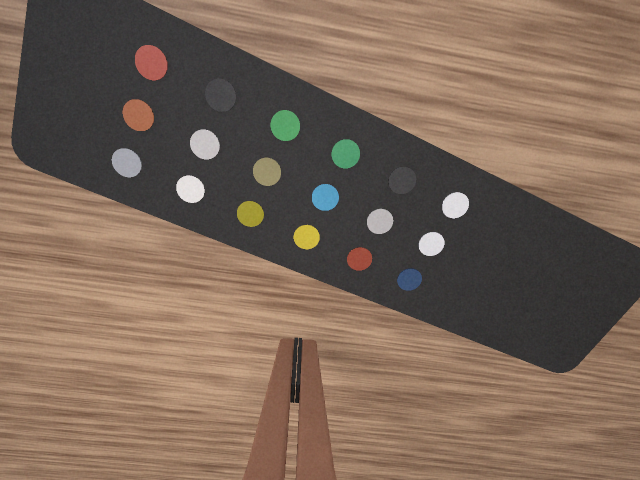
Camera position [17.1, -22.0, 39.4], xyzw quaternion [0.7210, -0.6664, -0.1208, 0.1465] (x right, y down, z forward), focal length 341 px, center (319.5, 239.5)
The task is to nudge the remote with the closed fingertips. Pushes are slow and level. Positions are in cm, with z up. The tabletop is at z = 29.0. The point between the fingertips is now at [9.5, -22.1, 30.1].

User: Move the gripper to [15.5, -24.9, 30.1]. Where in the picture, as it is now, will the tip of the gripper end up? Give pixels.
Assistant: [413, 173]

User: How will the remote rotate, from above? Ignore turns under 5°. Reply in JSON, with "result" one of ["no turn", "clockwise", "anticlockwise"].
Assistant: {"result": "anticlockwise"}

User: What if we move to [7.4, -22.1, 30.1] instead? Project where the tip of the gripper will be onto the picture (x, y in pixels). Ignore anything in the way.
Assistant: [294, 395]

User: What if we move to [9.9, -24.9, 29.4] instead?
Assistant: [378, 329]

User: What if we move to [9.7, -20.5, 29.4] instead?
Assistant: [253, 326]
